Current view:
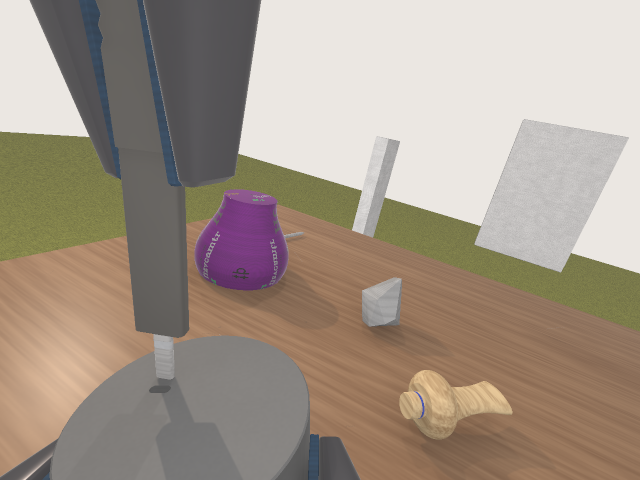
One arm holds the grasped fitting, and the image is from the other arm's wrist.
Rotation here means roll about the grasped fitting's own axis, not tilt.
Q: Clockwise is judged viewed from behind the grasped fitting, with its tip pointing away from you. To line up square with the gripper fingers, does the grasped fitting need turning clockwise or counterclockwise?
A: Clockwise

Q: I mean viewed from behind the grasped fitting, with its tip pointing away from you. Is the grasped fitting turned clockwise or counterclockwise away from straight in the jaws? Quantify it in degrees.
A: Counterclockwise, 26.7°

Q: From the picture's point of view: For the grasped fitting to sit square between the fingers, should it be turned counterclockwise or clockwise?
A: Clockwise
